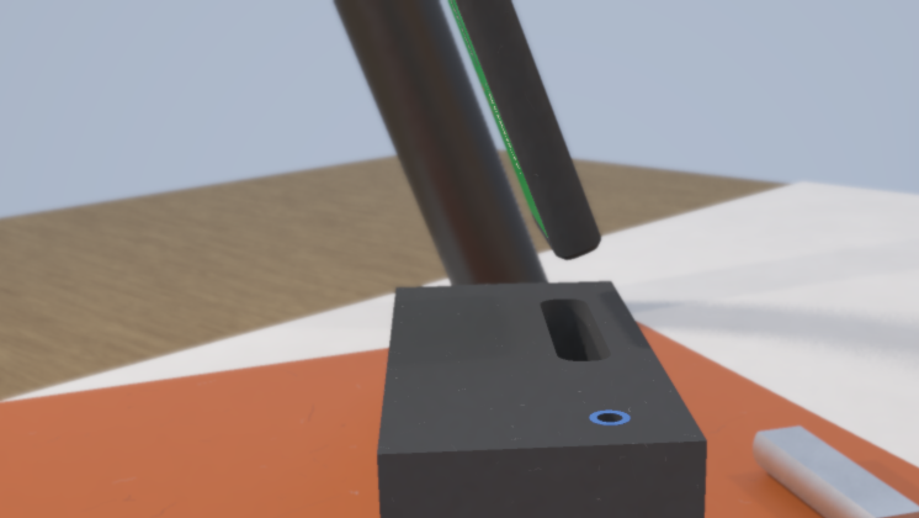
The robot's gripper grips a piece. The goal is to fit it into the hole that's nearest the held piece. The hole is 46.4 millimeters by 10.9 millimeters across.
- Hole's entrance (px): [572, 327]
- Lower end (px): [568, 235]
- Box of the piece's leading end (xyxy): [542, 214, 597, 259]
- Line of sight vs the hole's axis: 73°
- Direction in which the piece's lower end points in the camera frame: [0.36, 0.89, 0.28]
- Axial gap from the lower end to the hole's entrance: 18.4 mm
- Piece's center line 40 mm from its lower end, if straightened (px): [567, 48]
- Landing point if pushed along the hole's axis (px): [568, 316]

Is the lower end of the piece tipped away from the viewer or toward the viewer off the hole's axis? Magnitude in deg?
Away, 2°

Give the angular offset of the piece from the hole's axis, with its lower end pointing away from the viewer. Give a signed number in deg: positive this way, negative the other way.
2

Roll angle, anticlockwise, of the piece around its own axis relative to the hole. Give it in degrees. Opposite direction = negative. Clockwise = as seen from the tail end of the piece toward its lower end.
2

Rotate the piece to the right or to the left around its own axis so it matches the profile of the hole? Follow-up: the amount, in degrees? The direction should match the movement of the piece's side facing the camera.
Left, 2°

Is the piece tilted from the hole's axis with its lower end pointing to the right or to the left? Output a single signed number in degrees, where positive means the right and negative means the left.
21

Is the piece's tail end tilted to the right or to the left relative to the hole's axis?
Left

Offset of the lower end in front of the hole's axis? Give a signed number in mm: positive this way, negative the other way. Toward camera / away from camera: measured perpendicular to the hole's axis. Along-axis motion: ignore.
-8.7

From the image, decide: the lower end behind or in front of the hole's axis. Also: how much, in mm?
Behind, 8.7 mm
